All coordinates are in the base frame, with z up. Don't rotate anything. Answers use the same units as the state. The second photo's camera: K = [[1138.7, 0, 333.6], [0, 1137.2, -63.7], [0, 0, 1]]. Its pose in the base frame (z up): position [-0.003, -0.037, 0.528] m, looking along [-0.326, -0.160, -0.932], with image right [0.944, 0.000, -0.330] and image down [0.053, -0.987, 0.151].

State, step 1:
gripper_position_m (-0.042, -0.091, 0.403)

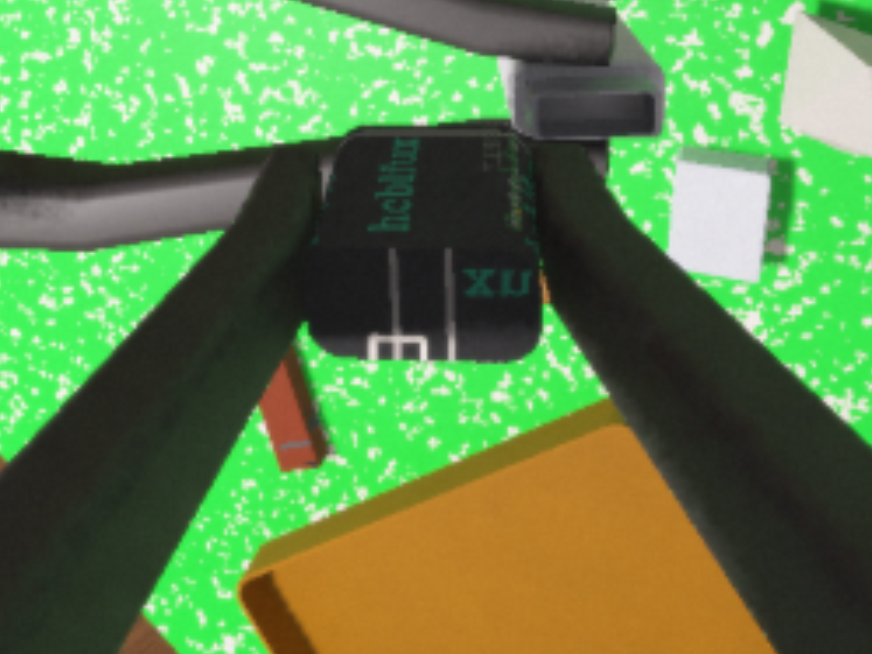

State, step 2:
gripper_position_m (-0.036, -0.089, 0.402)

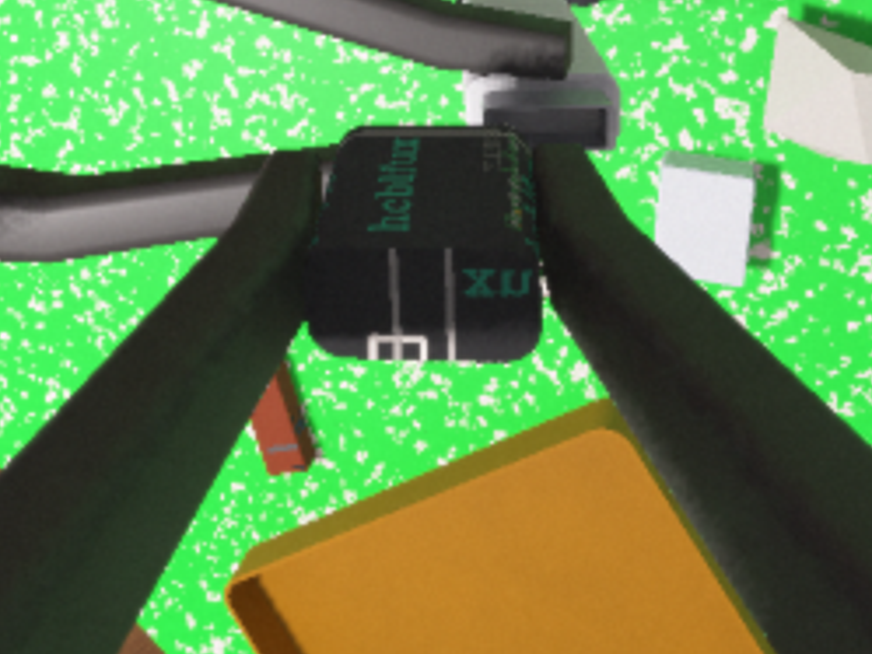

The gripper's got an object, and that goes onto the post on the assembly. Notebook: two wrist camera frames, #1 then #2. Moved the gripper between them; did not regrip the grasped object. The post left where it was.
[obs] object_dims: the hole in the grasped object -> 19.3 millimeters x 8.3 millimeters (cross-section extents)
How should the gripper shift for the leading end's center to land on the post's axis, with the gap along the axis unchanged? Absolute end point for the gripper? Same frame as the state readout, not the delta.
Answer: (-0.021, -0.087, 0.398)
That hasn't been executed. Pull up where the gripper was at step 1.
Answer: (-0.042, -0.091, 0.403)
